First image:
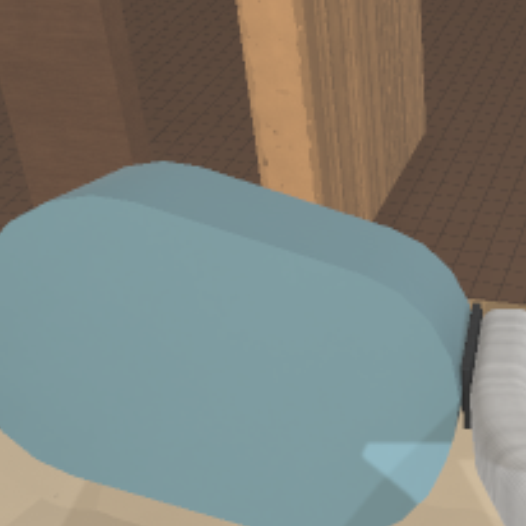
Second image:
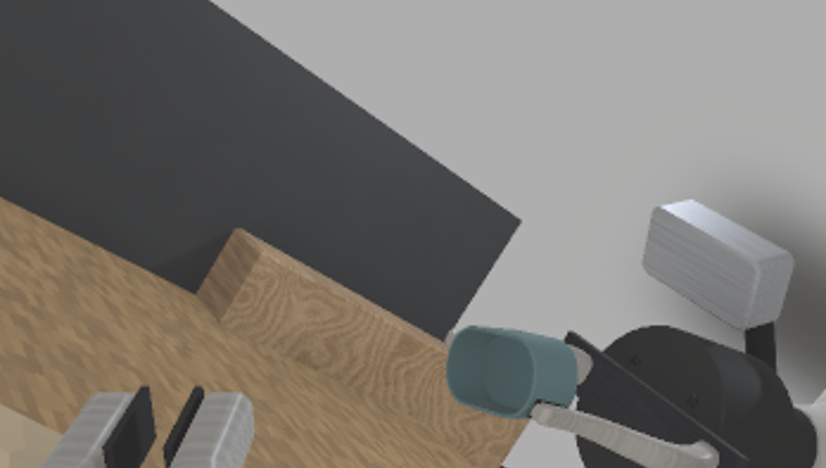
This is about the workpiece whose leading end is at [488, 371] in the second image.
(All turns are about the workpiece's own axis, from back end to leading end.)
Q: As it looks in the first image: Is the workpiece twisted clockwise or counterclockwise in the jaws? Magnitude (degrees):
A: clockwise, 18 degrees
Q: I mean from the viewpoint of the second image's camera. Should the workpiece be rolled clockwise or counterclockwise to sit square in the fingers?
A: clockwise
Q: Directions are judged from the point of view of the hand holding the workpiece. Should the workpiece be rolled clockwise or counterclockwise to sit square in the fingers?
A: counterclockwise
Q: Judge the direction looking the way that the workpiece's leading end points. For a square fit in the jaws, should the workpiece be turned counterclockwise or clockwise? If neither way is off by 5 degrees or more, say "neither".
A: counterclockwise
